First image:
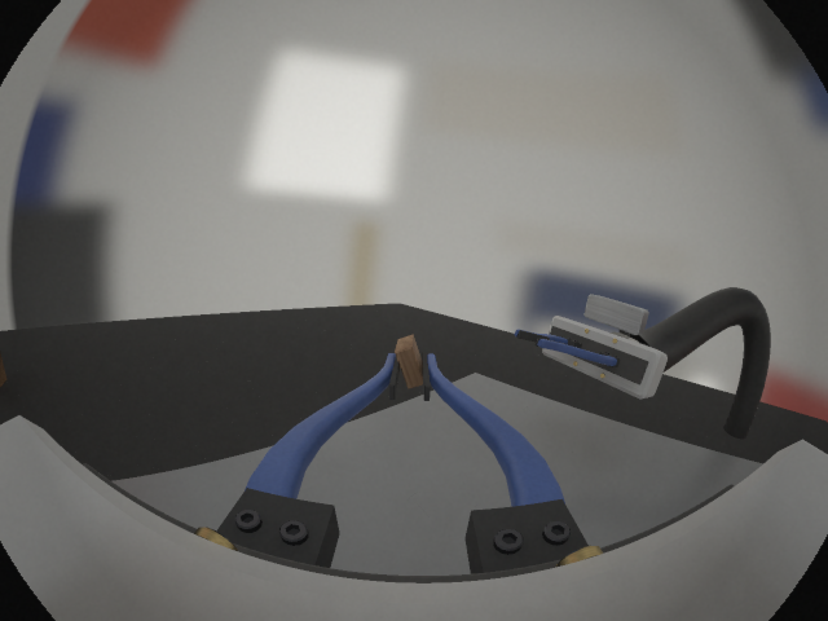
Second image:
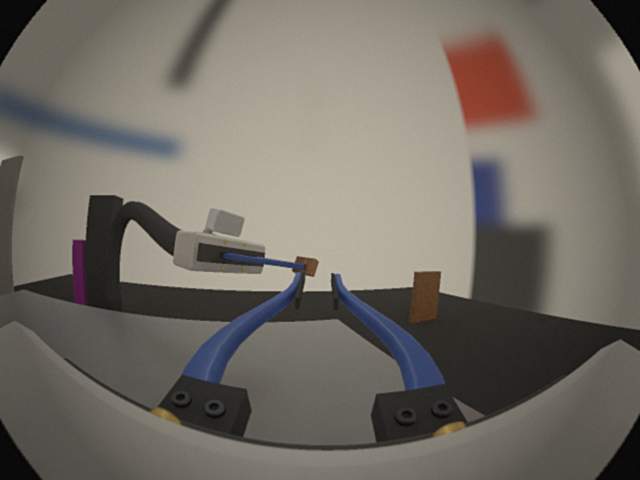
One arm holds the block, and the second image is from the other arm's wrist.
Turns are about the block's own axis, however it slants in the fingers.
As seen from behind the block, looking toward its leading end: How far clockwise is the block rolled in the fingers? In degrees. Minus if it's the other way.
-20
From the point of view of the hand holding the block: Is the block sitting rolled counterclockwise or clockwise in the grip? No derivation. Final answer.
Counterclockwise
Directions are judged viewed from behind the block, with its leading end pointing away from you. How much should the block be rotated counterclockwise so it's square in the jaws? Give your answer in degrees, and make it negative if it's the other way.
-20
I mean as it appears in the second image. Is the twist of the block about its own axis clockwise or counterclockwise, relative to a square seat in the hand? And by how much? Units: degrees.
20° clockwise
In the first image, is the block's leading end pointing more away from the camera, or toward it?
Away
